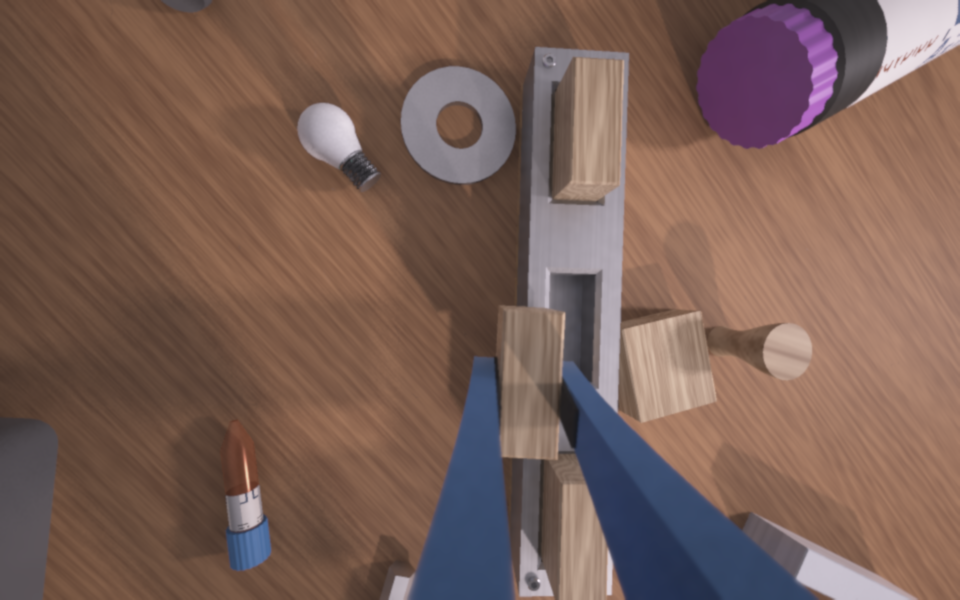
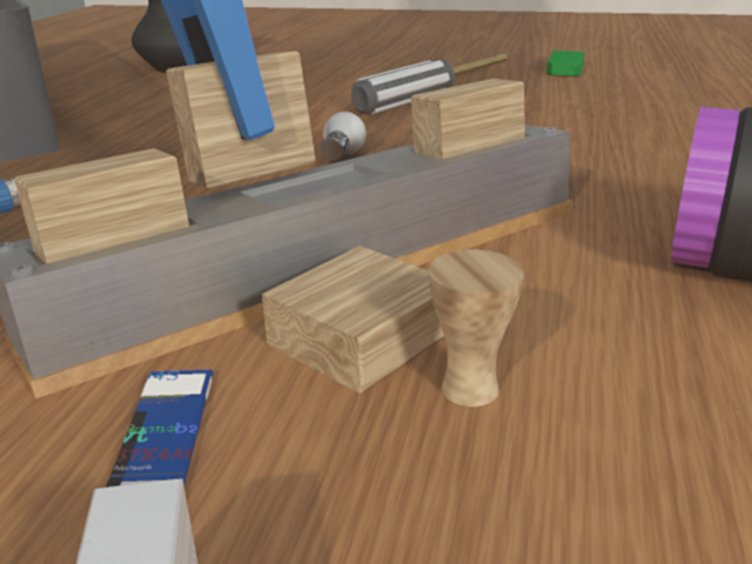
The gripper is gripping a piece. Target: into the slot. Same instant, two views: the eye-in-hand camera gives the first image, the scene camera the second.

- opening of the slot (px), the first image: (572, 328)
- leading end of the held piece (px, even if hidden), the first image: (518, 361)
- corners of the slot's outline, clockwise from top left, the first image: (550, 272), (597, 273), (594, 383), (547, 383)
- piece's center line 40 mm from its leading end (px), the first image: (530, 385)
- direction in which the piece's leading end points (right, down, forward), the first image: [0.01, -0.01, 1.00]
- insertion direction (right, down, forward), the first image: [-0.06, -0.02, 1.00]
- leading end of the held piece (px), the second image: (253, 173)
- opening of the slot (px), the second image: (315, 182)
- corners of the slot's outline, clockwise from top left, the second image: (247, 191), (352, 165), (380, 173), (272, 202)
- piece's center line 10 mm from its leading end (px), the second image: (248, 146)
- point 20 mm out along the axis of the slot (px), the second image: (308, 126)
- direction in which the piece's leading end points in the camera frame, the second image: [0.12, 0.94, 0.33]
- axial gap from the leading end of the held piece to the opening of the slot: 2.7 mm
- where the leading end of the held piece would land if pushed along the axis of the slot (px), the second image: (254, 180)
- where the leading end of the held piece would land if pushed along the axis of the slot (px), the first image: (517, 360)
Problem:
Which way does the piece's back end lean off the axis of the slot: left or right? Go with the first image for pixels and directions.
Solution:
left
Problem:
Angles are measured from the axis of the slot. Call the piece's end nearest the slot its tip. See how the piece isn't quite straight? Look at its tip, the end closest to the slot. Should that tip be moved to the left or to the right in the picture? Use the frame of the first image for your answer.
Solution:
Left
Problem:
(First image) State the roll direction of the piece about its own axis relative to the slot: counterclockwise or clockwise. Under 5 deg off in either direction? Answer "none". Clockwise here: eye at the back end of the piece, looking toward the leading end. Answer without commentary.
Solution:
none
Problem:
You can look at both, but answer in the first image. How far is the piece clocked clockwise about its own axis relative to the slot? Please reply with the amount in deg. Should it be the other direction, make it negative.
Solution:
1.3
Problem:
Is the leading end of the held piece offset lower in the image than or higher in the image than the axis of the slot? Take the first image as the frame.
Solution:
lower
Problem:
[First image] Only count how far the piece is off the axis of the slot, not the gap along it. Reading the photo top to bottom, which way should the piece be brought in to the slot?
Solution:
Toward the top
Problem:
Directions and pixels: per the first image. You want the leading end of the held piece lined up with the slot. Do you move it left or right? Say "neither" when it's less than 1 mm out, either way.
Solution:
right
